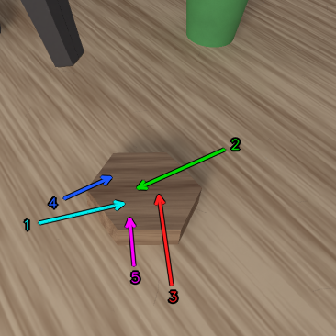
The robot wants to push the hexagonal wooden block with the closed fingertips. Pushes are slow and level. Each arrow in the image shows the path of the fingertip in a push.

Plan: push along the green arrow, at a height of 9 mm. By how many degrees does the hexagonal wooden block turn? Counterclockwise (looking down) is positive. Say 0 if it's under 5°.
26
